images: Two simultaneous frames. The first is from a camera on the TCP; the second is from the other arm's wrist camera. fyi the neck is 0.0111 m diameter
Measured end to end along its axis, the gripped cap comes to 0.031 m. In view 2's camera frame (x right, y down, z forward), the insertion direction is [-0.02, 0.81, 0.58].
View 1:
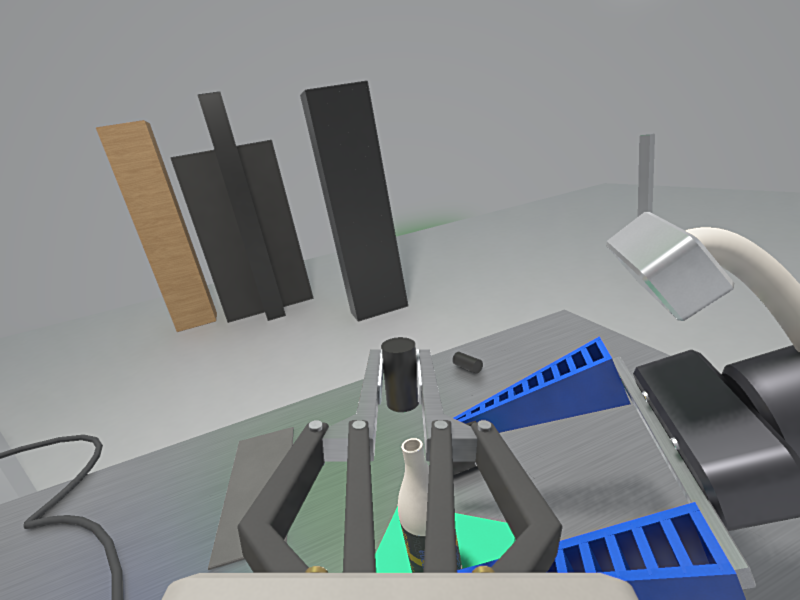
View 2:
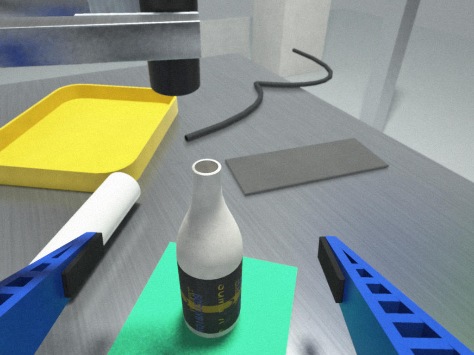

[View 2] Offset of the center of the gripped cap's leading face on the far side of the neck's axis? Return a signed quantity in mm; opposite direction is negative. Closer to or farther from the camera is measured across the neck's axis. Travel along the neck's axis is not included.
-1
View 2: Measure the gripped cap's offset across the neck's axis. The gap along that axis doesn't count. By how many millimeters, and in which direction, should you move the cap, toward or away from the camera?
1 mm away from the camera
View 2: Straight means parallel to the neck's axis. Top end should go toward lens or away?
away
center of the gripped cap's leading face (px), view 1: (402, 403)
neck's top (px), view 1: (411, 445)
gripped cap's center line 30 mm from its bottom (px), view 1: (398, 347)
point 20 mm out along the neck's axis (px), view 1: (405, 413)
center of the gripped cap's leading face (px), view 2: (175, 84)
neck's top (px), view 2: (206, 166)
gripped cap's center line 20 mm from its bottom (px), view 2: (170, 19)
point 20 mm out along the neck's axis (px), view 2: (204, 118)
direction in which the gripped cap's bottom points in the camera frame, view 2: [-0.04, 0.75, 0.66]
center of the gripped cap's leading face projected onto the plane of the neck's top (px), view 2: (182, 169)
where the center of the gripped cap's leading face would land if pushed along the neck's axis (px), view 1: (413, 456)
